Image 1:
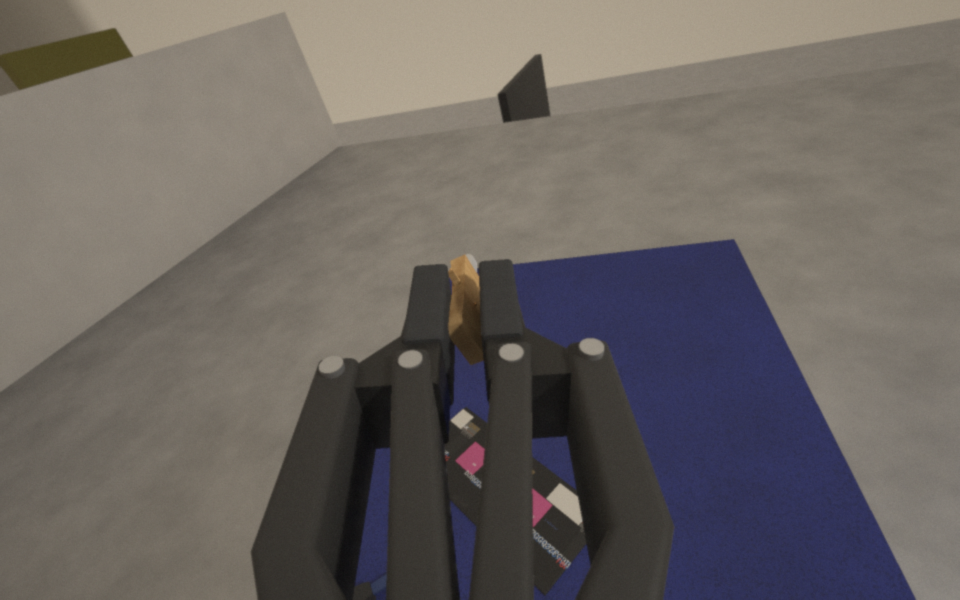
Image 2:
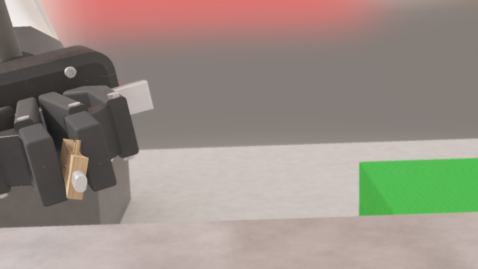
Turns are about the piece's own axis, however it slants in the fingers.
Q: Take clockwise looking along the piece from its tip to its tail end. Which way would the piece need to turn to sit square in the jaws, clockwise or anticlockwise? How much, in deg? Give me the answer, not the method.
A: 23.1° anticlockwise
